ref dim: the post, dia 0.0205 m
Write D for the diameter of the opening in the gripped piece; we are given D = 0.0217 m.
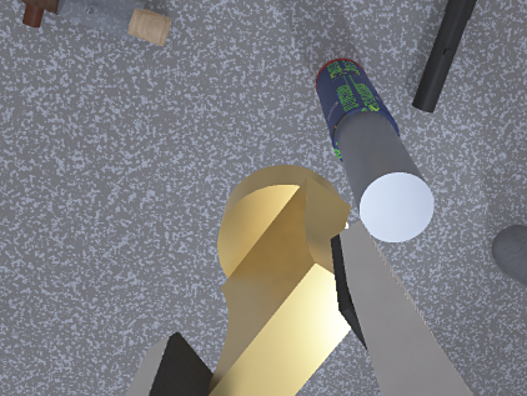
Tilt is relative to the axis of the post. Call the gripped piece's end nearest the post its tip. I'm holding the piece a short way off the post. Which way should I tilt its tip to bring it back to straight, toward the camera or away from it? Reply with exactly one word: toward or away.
toward
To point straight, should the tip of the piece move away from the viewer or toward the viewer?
toward
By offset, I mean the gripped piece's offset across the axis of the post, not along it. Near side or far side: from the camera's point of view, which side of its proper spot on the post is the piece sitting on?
Near side
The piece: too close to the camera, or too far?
Too close
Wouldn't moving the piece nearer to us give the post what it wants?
No
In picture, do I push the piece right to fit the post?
Yes
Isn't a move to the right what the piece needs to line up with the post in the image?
Yes
